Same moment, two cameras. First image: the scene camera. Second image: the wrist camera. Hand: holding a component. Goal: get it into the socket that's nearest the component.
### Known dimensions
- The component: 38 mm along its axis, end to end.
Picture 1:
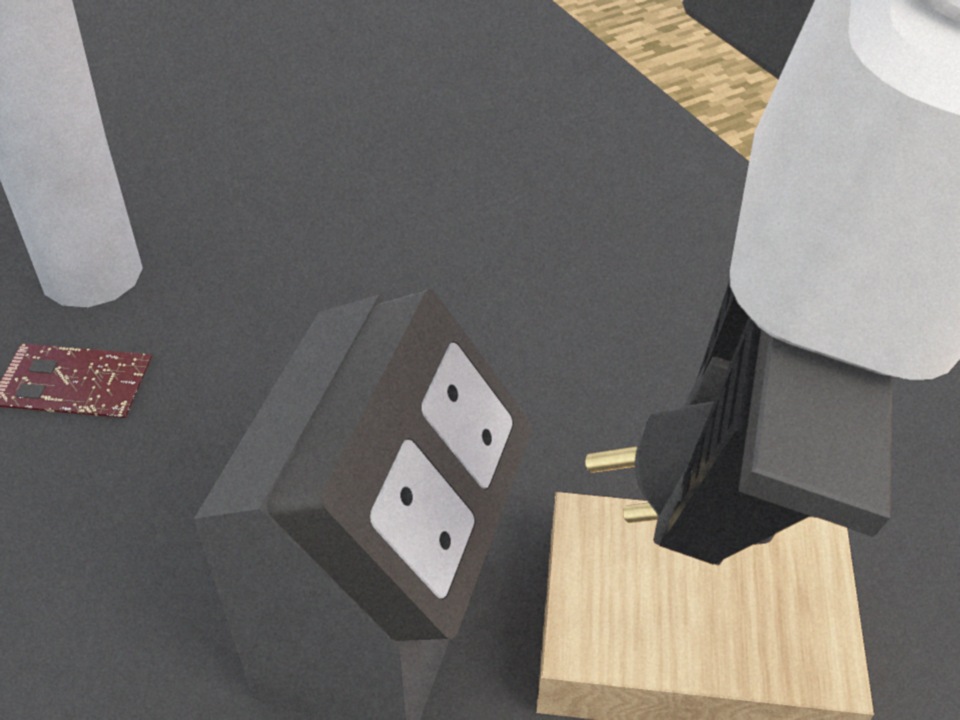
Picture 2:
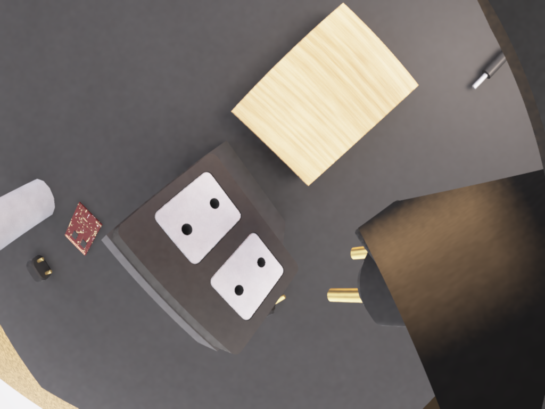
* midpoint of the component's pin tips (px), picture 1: (608, 489)
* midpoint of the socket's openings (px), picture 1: (426, 518)
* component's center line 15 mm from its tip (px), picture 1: (664, 482)
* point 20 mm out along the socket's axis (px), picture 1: (486, 511)
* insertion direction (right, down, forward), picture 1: [-0.80, 0.18, 0.57]
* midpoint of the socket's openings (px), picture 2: (250, 275)
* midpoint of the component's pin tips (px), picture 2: (342, 273)
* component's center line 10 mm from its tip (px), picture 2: (367, 271)
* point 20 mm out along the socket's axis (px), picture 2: (277, 275)
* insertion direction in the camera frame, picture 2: [-0.63, 0.20, 0.75]
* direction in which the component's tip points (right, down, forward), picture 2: [-0.63, 0.19, 0.75]
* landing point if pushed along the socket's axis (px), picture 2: (247, 276)
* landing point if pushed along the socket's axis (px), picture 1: (424, 512)
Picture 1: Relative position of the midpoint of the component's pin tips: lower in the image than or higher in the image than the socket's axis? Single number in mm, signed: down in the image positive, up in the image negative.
-1.6
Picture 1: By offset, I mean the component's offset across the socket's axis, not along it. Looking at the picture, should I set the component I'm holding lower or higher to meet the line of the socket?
lower
